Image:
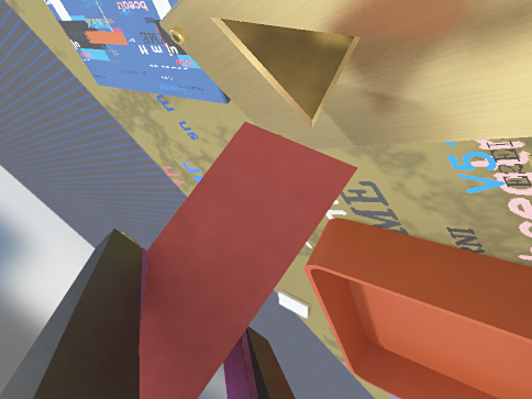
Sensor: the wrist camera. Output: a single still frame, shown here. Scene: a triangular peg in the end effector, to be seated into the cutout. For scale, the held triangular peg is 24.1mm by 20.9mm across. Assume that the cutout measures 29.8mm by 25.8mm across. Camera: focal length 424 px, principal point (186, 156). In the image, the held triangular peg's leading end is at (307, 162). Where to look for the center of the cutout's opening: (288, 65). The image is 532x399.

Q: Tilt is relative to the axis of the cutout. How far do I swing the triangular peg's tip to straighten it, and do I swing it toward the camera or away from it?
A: 6.5°, away from the camera
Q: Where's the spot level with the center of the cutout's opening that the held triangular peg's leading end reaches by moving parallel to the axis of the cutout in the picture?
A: (345, 111)
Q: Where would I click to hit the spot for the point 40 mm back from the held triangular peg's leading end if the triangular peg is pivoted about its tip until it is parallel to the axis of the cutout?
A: (168, 346)
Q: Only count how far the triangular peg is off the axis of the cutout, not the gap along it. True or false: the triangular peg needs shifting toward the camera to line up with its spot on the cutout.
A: True
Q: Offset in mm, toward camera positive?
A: -1.5 mm
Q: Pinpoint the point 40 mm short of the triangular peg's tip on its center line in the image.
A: (175, 346)
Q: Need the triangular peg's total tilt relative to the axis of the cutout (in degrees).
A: 6.7 degrees
